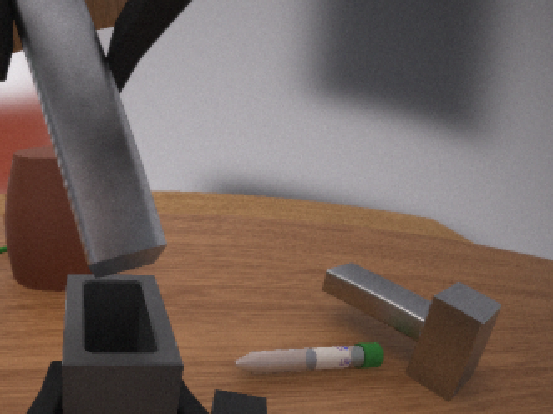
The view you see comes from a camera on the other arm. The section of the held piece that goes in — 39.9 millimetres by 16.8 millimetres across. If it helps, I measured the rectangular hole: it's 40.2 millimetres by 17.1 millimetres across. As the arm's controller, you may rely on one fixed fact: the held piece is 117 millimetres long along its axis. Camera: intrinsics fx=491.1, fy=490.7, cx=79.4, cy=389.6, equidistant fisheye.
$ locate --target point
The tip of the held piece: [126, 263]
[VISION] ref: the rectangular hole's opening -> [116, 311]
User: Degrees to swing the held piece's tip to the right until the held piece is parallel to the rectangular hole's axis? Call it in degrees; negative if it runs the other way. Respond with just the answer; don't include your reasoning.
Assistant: -18.0
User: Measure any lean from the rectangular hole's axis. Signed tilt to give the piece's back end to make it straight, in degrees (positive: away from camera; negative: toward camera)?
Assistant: -27.4°
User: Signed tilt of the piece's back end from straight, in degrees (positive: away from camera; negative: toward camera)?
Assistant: +27.4°
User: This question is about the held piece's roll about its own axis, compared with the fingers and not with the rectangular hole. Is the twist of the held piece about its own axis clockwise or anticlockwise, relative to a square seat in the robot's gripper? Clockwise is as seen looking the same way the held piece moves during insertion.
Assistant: clockwise
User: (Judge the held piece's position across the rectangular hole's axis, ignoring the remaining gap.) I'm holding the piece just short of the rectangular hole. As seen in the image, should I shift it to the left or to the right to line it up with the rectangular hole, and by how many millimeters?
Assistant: To the left, 1.9 mm
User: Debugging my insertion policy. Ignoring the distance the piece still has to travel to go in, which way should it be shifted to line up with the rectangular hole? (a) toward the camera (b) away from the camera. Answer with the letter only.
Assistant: b
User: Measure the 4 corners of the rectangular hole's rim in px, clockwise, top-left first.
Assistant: [83, 280], [140, 281], [159, 351], [84, 351]
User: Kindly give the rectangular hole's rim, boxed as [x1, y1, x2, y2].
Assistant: [83, 280, 159, 351]
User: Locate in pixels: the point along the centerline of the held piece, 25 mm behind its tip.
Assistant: [97, 167]
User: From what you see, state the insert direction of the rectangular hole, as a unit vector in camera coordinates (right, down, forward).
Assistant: [0.00, 0.80, 0.60]
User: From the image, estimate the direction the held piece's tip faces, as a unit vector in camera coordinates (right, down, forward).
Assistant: [0.27, 0.95, 0.13]
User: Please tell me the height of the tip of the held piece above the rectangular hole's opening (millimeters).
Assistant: 16.0 mm
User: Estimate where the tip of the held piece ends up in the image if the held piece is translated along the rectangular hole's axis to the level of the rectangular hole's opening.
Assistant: [123, 322]
